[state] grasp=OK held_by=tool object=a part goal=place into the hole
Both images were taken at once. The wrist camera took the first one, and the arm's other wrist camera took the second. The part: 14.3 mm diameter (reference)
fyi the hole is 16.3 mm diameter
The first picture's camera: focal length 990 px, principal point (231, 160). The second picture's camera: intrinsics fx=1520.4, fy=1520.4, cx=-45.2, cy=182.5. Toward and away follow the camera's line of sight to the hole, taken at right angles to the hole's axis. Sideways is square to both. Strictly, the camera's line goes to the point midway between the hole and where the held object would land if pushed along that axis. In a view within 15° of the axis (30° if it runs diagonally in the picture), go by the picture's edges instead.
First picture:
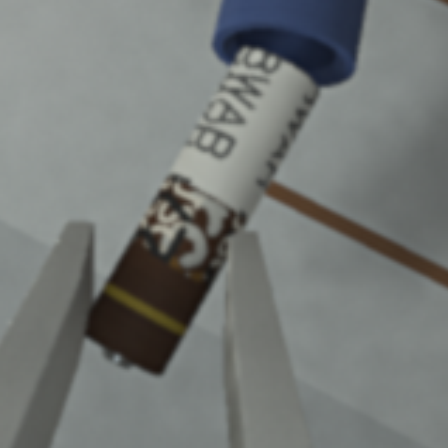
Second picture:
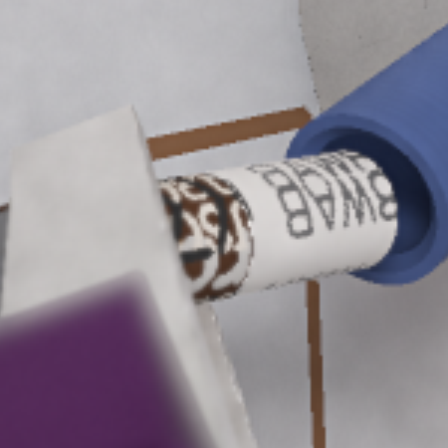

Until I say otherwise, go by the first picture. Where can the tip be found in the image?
(281, 71)
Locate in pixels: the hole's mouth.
(283, 57)
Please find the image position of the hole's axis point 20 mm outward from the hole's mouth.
(259, 176)
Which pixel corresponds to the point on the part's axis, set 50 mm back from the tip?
(119, 354)
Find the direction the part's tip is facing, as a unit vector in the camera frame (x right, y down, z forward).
[0.49, -0.86, 0.16]
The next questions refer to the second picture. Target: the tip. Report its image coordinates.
(352, 209)
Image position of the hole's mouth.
(363, 201)
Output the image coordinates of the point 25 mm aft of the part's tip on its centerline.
(197, 238)
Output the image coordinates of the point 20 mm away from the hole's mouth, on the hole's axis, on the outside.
(266, 277)
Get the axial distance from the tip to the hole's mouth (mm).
2.3 mm
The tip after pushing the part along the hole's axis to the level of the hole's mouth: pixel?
(363, 201)
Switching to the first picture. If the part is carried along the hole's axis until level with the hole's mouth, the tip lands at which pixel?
(283, 58)
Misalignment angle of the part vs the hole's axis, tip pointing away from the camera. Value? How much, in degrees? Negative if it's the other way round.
-8
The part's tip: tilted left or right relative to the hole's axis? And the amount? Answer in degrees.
Right, 18 deg
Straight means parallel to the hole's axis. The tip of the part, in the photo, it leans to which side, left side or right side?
right
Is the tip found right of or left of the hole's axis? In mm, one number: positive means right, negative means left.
+0.1
